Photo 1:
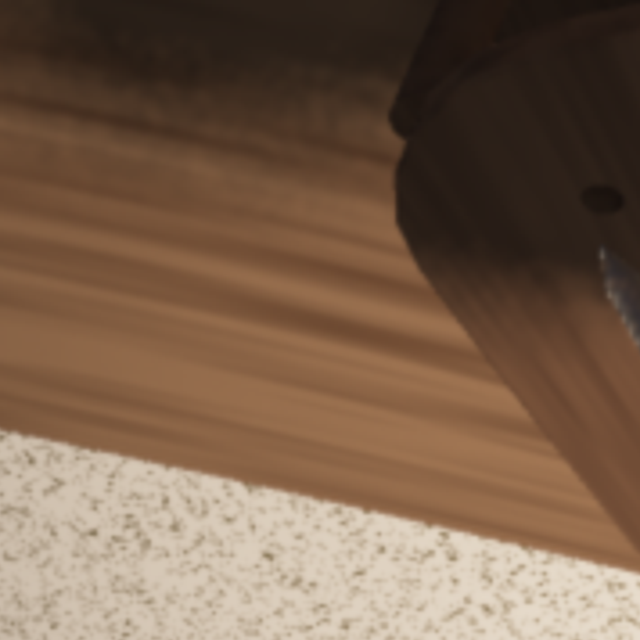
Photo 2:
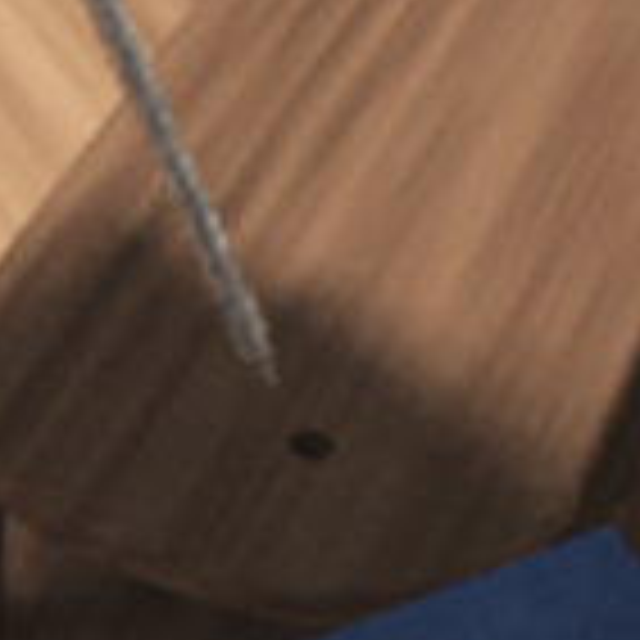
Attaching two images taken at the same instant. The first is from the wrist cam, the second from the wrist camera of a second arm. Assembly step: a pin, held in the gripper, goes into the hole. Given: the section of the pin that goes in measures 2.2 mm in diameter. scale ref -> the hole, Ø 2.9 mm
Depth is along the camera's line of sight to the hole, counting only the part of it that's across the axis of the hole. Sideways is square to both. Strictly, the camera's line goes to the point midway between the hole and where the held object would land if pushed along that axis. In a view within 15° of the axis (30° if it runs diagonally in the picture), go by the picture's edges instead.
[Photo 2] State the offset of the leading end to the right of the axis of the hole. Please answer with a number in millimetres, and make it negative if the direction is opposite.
-2.9
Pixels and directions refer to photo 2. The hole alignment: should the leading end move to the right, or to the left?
Right
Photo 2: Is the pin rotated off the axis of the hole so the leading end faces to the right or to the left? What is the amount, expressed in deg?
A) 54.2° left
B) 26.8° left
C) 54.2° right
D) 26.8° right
D
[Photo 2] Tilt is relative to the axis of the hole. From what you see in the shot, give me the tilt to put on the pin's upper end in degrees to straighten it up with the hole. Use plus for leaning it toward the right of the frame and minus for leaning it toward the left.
26.8°
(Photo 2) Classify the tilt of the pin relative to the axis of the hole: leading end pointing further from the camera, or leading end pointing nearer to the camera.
Nearer
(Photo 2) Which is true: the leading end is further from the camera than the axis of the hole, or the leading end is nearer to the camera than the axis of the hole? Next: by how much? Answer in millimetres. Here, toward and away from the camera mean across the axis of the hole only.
Nearer, 1.5 mm
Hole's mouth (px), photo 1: (602, 199)
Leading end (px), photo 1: (602, 245)
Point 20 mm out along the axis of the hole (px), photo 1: (541, 452)
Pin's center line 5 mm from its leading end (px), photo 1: (632, 299)
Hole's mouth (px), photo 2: (311, 445)
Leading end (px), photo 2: (271, 383)
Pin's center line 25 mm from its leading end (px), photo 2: (115, 33)
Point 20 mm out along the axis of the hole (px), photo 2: (335, 210)
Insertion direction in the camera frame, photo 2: [0.02, 0.75, 0.66]
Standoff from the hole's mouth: 6.6 mm
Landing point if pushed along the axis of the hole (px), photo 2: (264, 456)
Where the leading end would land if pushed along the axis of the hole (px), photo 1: (621, 170)
